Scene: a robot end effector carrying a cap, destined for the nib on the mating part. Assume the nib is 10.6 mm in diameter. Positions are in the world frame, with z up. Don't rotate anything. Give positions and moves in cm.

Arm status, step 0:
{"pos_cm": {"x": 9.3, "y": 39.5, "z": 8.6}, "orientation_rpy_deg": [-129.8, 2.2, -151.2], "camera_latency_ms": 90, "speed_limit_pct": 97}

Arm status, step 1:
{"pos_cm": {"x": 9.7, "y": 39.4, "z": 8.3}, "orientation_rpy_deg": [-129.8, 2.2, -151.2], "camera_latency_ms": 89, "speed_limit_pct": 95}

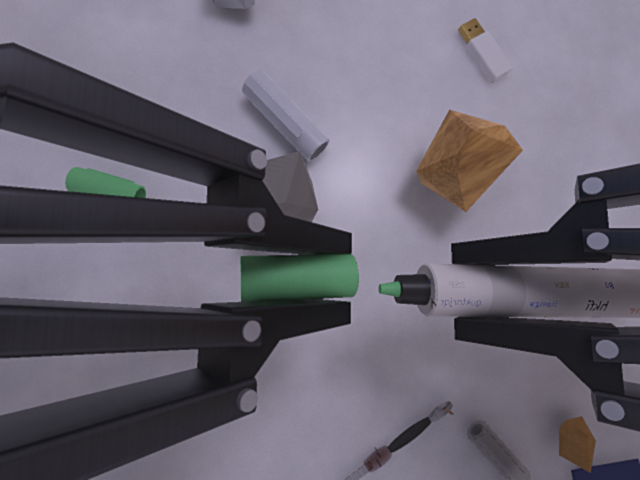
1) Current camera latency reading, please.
89 ms
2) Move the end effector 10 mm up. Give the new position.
{"x": 9.7, "y": 39.4, "z": 9.3}
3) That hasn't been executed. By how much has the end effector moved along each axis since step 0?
{"x": 0.4, "y": -0.1, "z": -0.3}
